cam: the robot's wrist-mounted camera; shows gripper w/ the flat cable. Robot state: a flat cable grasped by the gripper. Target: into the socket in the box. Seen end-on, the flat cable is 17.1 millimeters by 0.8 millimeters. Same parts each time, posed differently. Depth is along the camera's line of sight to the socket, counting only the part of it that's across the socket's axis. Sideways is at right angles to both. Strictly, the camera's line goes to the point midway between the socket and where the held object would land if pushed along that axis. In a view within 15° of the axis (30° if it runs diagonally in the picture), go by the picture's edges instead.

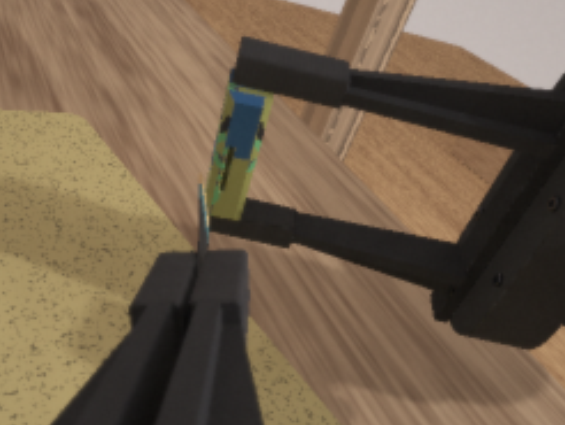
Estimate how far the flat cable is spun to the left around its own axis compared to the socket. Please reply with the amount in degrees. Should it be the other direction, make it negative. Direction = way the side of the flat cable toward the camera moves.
16

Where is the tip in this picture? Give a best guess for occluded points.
[204, 198]

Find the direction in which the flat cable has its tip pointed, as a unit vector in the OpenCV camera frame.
[-0.01, -0.75, 0.66]

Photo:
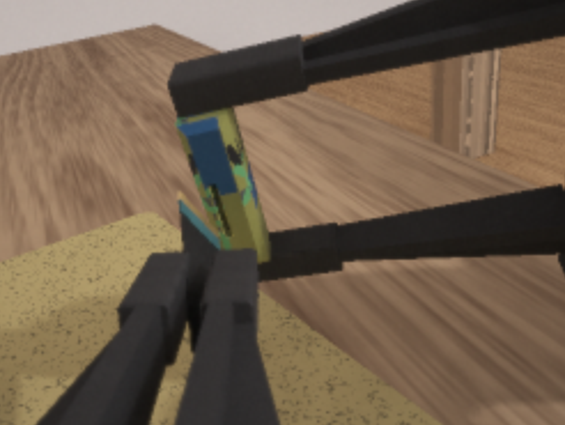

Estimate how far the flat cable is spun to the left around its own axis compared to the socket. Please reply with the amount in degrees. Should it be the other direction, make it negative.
21

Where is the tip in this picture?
[198, 212]

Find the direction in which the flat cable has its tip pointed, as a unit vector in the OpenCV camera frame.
[-0.10, -0.63, 0.77]

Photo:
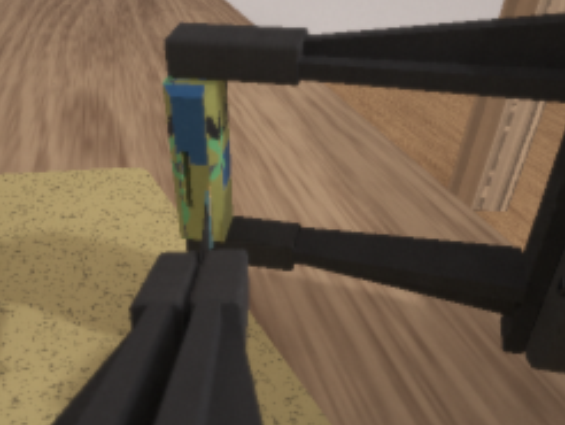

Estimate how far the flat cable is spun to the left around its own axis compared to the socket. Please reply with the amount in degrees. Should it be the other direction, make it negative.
-1

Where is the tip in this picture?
[210, 208]

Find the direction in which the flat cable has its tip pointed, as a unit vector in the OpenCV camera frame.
[0.03, -0.66, 0.75]

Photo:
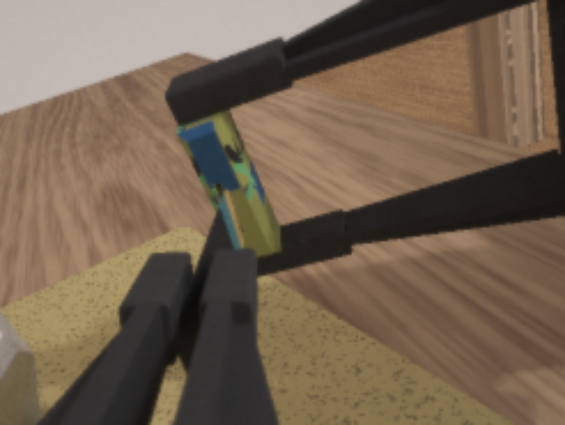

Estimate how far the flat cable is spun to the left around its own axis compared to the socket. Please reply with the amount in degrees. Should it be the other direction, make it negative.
-6

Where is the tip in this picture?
[234, 216]

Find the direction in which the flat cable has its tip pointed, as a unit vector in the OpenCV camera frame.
[0.18, -0.59, 0.79]

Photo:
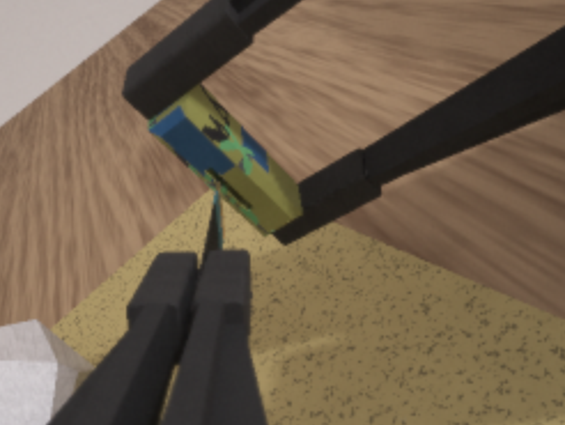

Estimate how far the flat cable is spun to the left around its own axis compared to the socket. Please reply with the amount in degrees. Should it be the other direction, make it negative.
-35

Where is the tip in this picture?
[221, 208]

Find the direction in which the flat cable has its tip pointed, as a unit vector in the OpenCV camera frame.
[0.11, -0.66, 0.74]

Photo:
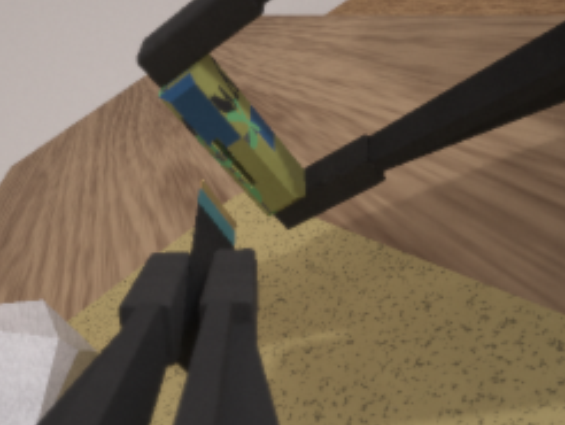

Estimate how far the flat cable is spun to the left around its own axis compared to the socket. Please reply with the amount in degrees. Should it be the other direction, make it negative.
-7

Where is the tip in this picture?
[218, 202]

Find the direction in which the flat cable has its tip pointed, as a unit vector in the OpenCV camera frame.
[0.06, -0.71, 0.70]

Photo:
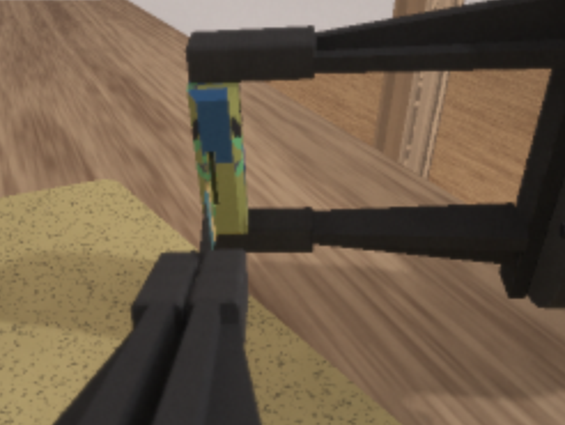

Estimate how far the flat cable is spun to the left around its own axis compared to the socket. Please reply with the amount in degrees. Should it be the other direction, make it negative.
0

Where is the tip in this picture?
[210, 208]

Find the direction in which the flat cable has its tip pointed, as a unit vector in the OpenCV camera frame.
[0.03, -0.66, 0.75]

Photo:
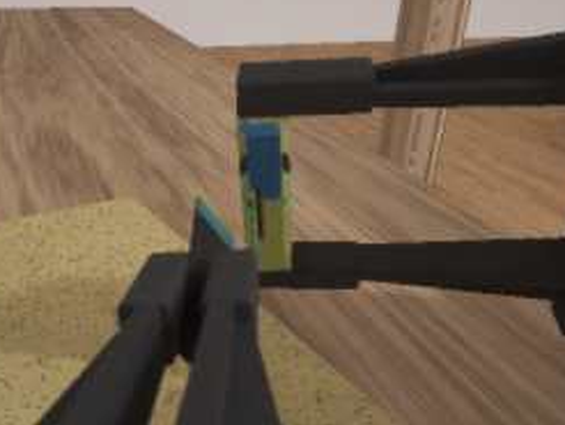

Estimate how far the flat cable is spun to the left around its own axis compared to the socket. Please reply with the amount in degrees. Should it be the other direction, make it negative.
30

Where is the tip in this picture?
[216, 210]

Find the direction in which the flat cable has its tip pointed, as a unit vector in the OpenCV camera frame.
[0.04, -0.64, 0.76]
